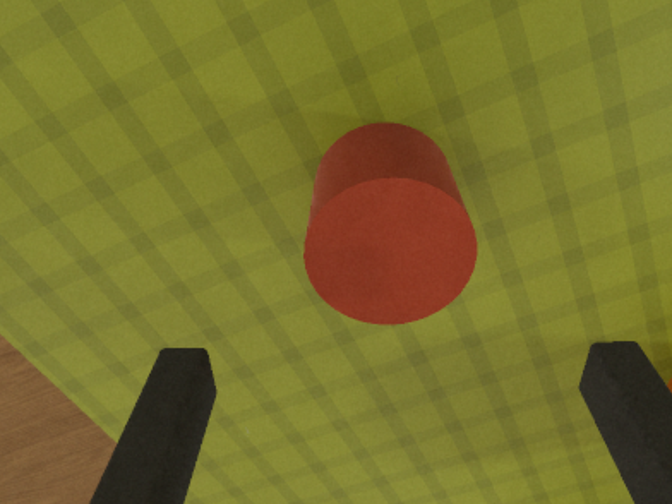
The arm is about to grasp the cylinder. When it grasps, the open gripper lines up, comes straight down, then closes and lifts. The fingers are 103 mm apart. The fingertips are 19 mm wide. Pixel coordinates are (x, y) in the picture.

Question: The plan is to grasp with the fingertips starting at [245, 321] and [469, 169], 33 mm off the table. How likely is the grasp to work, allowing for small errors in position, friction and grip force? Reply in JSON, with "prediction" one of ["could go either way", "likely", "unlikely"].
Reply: {"prediction": "likely"}
